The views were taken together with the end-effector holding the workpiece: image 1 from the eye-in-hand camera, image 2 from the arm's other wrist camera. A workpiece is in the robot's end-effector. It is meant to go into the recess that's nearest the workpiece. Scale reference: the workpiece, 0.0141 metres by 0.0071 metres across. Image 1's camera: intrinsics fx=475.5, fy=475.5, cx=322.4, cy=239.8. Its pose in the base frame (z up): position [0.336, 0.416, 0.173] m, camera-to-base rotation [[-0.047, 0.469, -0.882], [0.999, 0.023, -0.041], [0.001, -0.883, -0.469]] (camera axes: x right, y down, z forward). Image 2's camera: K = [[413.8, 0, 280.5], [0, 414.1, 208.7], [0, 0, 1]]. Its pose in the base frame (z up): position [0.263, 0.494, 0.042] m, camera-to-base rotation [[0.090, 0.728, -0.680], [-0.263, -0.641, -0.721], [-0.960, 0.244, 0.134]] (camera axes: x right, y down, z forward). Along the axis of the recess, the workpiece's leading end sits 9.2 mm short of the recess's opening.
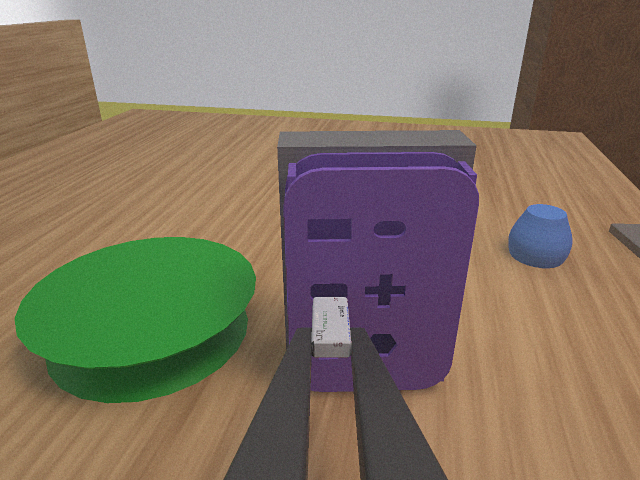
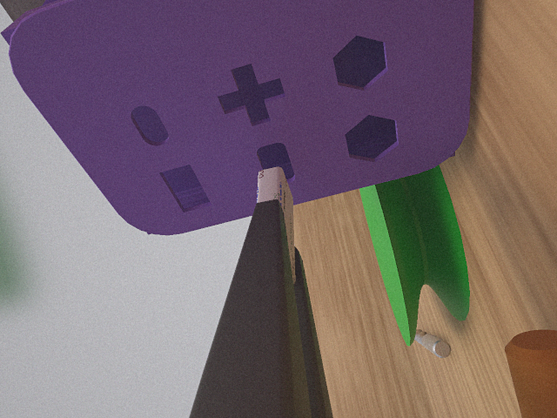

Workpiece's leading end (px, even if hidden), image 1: (330, 303)
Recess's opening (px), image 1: (329, 292)
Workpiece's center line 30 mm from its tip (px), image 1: (331, 348)
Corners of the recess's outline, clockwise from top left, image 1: (310, 284), (347, 283), (347, 300), (310, 301)
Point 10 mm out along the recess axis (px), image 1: (330, 306)
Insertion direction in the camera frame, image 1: [-0.03, -0.47, 0.88]
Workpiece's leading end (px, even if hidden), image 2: (276, 184)
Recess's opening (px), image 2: (276, 165)
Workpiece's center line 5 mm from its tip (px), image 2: (276, 196)
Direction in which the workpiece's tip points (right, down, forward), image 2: [0.00, -0.71, 0.70]
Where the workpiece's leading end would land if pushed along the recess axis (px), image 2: (274, 166)
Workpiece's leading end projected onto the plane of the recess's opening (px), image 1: (329, 291)

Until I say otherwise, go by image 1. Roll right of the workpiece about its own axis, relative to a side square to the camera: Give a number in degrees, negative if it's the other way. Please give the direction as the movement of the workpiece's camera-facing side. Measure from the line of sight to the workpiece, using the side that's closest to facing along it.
1.7

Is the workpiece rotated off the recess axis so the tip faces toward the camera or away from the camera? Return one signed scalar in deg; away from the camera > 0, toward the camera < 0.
4.8

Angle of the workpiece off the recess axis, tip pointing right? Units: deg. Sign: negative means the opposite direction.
1.6

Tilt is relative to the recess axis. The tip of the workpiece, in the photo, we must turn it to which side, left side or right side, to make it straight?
left

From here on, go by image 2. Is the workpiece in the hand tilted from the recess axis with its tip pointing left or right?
Right
